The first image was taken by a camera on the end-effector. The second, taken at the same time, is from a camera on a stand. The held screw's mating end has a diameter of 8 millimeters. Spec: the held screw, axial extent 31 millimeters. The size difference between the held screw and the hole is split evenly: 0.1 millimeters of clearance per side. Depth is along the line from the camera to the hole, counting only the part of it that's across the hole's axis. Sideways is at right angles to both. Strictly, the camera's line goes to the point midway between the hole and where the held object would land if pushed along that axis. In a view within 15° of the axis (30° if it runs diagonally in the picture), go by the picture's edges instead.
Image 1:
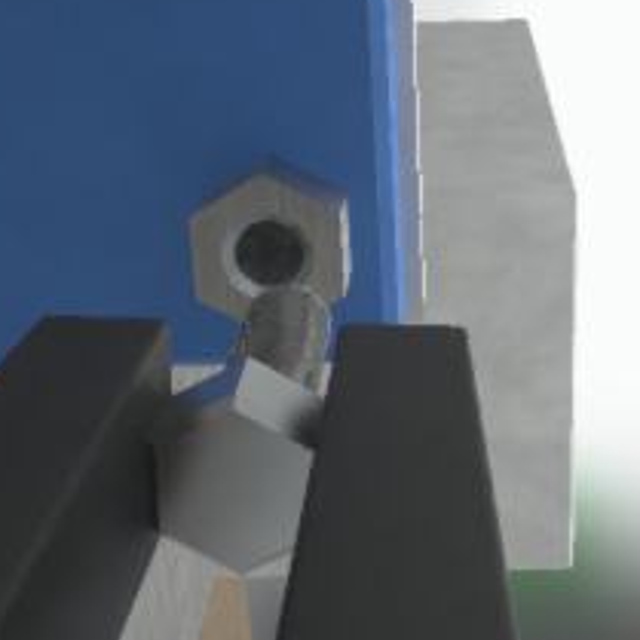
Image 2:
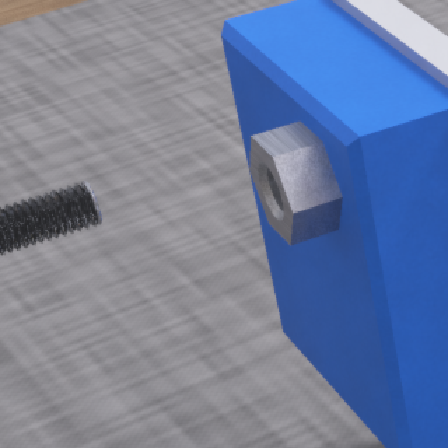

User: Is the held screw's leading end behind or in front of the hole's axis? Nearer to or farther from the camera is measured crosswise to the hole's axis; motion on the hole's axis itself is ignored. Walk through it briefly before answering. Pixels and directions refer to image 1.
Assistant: Image 1: tip at (289, 321), hole at (267, 257)
Image 2: tip at (93, 202), hole at (270, 191)
Let g be the gap along the axis, d the offset away from image 1's camera, and s the offset to the right in image 1
s ≈ 4.3 mm
In image 1 it looks 4.8 mm out along the axis: 0.35 g + 0.93 d - 0.04 s = 4.8
In image 2 it looks 28.1 mm out along the axis: 0.97 g - 0.16 d - 0.2 s = 28.1
Solving: g = 28.9 mm, d = -5.5 mm
Final answer: in front

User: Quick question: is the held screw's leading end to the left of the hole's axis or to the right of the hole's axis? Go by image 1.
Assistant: right

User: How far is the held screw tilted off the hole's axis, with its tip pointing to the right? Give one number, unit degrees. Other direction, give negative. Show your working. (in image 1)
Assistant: Tip at (289, 321)
30 mm back along its center line: (239, 484)
If it were straight, that would be at (238, 484)
The difference has a component of 0.4 px to the right
At about 14.46 px/mm, that's 0.4 / 14.46 = 0.0 mm
Its back end leans asin(0.0 / 30) = 0° that way
Final answer: 0

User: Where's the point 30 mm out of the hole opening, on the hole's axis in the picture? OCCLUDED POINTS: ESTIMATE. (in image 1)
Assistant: (224, 363)

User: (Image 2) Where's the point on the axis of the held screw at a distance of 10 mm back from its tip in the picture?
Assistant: (34, 220)

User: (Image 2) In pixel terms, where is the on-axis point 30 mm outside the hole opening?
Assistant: (102, 245)

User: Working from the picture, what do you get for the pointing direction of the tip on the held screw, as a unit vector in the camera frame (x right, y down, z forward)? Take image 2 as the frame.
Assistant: [0.84, -0.34, 0.42]

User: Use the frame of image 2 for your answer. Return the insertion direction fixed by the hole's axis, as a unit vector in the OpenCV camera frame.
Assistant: [0.84, -0.34, 0.42]

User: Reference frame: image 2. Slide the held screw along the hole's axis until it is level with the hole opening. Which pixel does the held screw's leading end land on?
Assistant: (256, 152)

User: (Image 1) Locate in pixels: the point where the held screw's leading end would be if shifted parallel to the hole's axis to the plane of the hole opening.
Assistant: (319, 226)

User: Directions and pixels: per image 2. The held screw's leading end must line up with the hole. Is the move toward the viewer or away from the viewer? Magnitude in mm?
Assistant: toward, 0.3 mm

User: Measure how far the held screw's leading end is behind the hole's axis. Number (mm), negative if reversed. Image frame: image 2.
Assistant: 0.3
